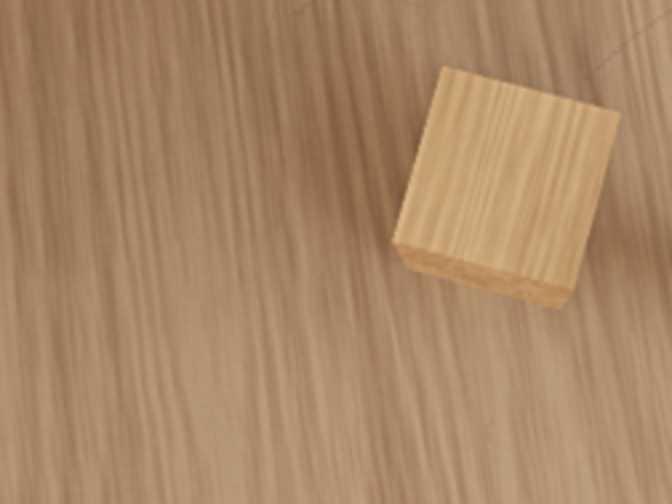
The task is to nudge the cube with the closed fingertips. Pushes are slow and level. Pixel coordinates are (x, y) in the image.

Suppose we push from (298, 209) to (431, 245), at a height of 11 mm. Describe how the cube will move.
It slides, and turns counterclockwise by about 20° (seen from above).
